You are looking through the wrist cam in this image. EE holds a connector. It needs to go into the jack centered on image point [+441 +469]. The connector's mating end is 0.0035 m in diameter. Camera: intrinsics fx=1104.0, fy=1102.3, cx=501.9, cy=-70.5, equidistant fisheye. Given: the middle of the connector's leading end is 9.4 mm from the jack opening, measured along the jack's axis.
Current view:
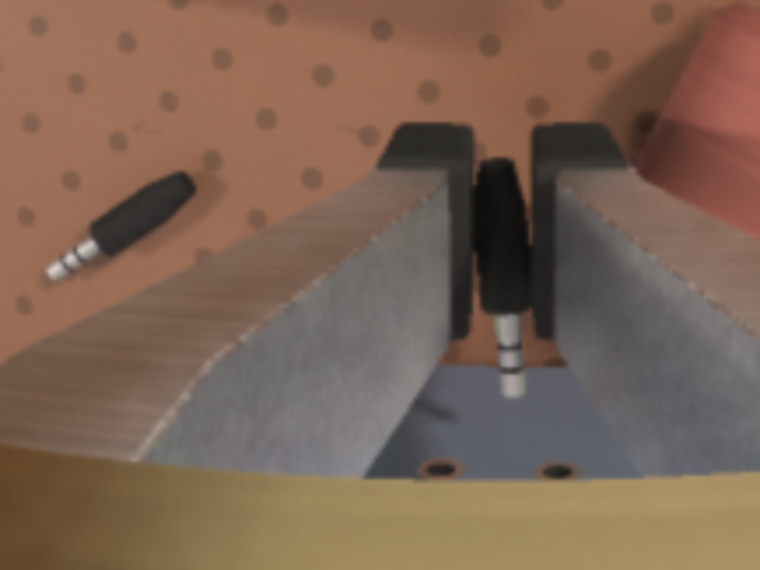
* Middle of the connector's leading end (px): (513, 395)
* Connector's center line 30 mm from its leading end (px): (498, 196)
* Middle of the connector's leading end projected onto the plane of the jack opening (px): (514, 452)
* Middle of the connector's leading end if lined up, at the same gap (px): (438, 411)
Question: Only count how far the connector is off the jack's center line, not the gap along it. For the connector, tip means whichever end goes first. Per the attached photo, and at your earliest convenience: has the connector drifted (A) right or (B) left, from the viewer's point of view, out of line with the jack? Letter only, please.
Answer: A
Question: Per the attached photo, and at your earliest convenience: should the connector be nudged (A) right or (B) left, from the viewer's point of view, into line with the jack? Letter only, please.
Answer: B
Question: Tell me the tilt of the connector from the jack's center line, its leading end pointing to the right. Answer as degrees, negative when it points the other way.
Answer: 3
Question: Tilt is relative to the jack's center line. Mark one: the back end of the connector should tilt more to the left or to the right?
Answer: right
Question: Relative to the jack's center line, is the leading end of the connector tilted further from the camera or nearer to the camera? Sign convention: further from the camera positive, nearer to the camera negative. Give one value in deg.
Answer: 1
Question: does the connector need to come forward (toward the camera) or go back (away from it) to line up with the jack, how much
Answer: forward, 4.8 mm
